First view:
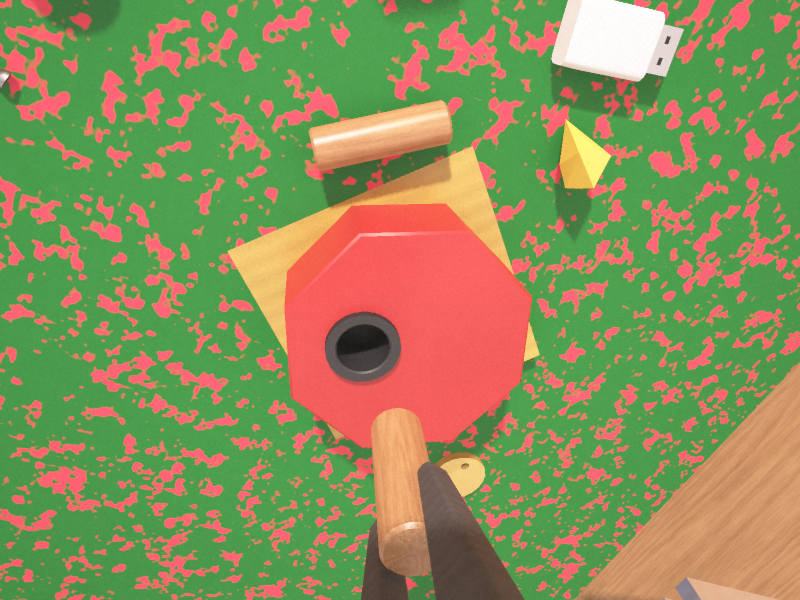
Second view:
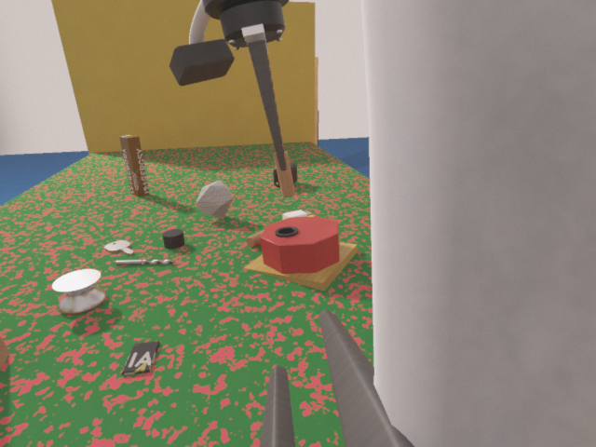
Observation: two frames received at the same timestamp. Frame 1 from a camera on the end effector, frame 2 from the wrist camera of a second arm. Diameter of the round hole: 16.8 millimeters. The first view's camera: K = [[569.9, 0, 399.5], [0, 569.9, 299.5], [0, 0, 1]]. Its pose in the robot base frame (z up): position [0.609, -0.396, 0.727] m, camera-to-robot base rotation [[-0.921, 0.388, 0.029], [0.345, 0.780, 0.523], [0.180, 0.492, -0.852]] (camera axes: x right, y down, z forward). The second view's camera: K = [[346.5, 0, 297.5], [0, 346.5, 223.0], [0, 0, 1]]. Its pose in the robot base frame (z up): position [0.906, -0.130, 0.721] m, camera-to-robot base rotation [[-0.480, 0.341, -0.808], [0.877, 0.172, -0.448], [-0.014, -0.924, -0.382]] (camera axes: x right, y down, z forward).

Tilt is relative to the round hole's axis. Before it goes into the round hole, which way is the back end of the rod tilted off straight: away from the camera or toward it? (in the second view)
The back end is tilted 1.9° away from the camera.
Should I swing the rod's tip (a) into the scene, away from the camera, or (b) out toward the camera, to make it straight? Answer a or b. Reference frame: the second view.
a
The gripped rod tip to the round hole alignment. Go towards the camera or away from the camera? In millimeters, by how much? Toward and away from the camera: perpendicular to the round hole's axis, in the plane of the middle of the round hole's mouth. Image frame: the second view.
0 mm
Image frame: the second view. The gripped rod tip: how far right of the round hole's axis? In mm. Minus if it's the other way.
+6
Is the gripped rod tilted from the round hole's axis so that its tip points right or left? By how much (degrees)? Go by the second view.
6.0 degrees right
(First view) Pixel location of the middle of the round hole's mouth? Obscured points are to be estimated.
(363, 349)
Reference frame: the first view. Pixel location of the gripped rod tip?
(396, 428)
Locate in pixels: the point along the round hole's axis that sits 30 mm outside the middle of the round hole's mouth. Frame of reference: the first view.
(373, 406)
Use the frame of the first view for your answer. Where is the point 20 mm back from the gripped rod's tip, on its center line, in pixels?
(403, 477)
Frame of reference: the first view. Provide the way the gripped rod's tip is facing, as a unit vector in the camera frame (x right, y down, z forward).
[-0.09, -0.34, 0.93]
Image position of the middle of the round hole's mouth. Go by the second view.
(286, 230)
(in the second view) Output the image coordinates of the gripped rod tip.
(289, 195)
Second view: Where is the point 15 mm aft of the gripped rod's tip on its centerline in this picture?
(285, 180)
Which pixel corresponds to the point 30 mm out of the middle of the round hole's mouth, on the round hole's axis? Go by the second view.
(283, 202)
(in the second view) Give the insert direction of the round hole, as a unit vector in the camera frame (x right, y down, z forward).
[0.09, 0.94, 0.34]
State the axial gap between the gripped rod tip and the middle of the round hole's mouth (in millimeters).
36
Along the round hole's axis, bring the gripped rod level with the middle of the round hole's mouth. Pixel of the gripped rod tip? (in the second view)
(292, 229)
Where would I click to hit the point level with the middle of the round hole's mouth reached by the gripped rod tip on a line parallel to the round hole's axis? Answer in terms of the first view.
(379, 357)
